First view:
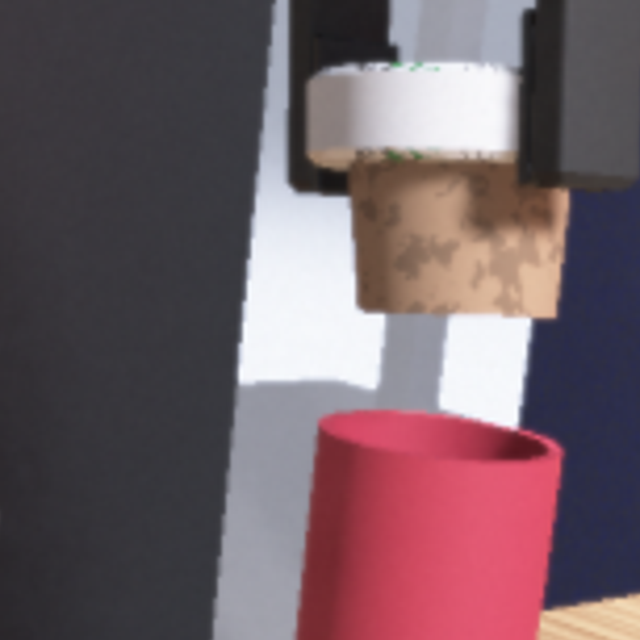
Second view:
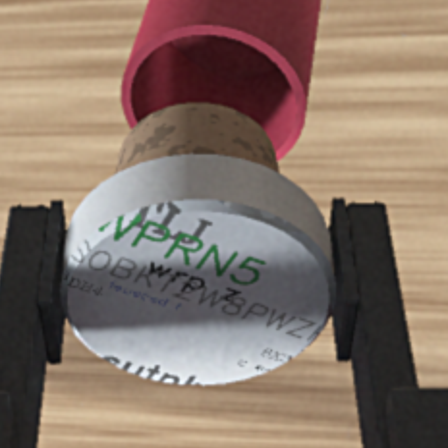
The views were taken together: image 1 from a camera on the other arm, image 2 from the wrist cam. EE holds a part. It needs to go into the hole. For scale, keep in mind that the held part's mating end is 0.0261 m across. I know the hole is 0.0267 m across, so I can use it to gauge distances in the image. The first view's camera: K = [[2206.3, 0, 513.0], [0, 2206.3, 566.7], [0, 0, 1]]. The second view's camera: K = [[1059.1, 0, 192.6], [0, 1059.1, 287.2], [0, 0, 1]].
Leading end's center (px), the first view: (456, 315)
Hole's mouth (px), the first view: (440, 436)
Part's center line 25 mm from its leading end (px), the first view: (462, 103)
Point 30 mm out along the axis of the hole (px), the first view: (470, 187)
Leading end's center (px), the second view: (197, 166)
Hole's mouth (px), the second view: (212, 106)
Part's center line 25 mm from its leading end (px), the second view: (198, 290)
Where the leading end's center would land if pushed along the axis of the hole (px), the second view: (211, 106)
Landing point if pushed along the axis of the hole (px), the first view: (441, 436)
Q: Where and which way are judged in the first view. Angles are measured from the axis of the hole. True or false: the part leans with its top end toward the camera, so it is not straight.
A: False
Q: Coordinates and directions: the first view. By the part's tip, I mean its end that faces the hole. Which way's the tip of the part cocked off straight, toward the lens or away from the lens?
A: Toward
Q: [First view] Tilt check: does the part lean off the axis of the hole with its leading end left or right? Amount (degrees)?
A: Right, 5°
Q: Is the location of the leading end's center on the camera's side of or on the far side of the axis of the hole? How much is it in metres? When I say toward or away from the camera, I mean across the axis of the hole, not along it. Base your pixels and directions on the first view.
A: Camera's side, 0.0001 m
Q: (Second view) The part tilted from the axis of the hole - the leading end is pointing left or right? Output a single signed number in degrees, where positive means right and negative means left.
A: -9
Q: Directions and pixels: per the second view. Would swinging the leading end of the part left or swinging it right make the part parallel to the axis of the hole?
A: Right
